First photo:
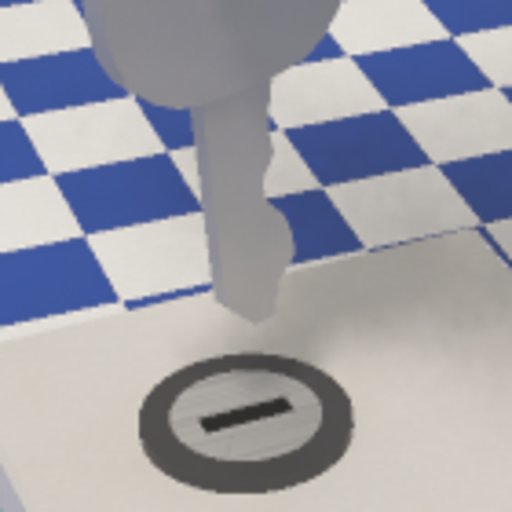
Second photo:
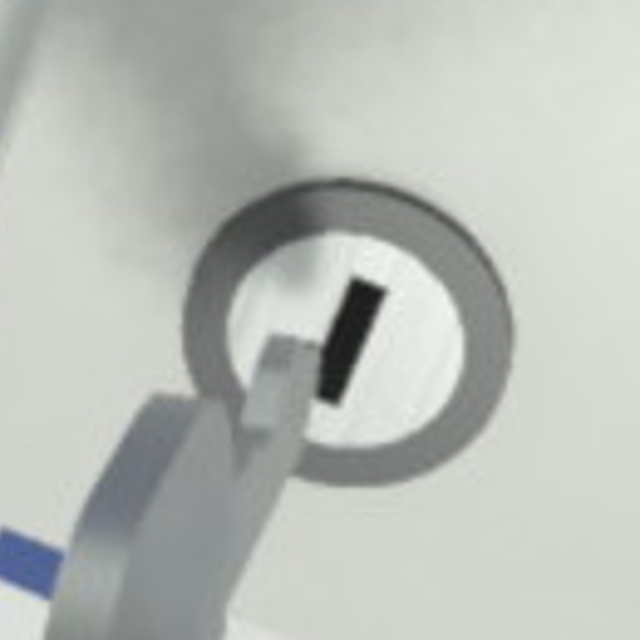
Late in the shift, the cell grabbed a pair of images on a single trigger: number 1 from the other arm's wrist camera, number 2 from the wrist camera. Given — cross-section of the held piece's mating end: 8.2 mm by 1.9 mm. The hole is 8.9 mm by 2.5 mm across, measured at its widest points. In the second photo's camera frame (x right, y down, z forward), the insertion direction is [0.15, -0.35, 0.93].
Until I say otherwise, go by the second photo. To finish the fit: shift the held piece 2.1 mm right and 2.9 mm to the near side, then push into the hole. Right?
Not yet. That move goes the wrong way. Tilt the held piece's back end 5 degrees right, pivoting on its tip. Turn it 17 degrees clockwise, as seen from its back end. Shift the held piece 2.1 mm right and 2.9 mm to the far side. Then push it straight in.
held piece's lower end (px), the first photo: [259, 316]
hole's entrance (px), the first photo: [246, 415]
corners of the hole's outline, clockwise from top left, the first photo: [196, 419], [285, 396], [295, 410], [206, 434]
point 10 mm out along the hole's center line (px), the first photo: [241, 326]
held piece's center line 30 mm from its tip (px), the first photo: [224, 7]
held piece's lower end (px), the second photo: [303, 358]
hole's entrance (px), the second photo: [345, 341]
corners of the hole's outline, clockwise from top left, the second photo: [351, 272], [390, 288], [339, 409], [300, 394]
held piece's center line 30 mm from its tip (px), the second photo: [166, 628]
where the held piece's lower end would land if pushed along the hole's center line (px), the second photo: [323, 290]
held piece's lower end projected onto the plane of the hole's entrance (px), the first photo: [263, 394]
